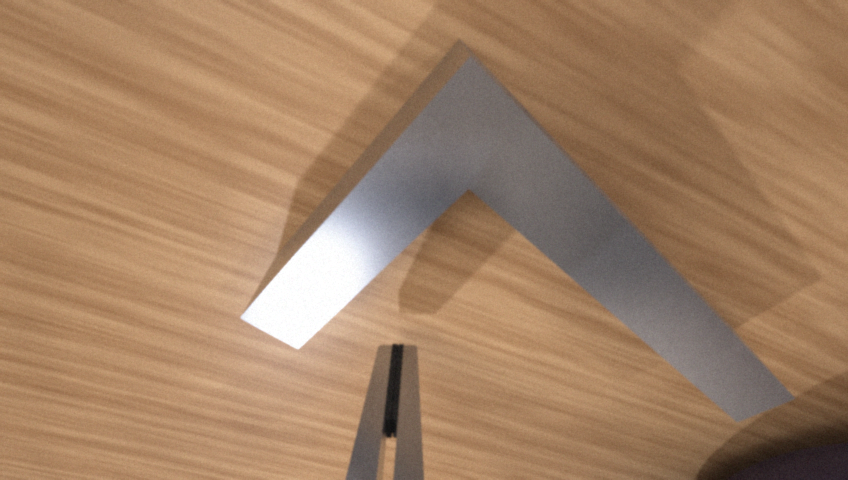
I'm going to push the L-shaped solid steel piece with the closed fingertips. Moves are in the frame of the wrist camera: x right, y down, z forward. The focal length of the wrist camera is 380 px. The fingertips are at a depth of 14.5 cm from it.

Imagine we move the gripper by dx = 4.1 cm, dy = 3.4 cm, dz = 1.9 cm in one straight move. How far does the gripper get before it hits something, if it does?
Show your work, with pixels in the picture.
Path of the gripper's tip: (398, 352) to (496, 418)
Height above the table: 1.4 cm to 1.6 cm
Nothing is in the way.
Answer: All the way
